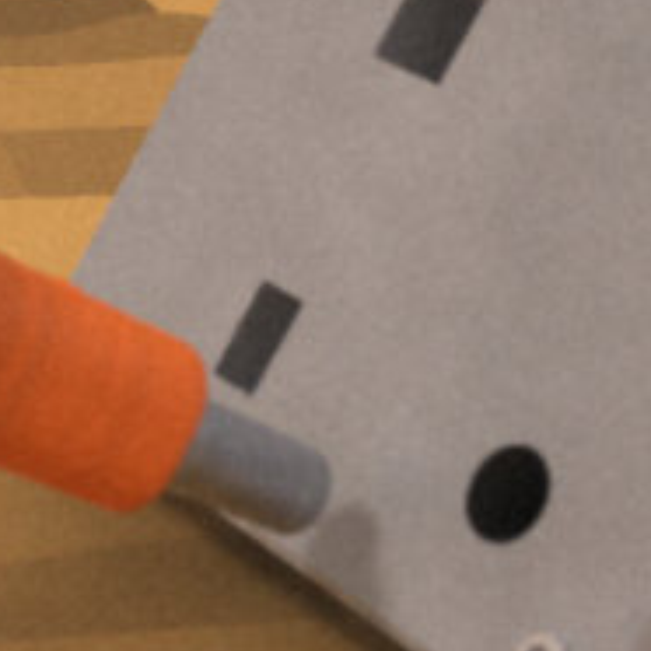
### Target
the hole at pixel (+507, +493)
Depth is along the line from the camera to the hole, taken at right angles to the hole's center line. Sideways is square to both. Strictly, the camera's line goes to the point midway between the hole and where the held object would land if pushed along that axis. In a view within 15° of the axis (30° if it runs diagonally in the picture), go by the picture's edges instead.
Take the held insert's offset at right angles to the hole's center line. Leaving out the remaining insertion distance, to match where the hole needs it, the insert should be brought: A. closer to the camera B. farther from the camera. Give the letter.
A
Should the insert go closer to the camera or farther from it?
Closer
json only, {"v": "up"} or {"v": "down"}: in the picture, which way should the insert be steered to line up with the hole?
{"v": "up"}
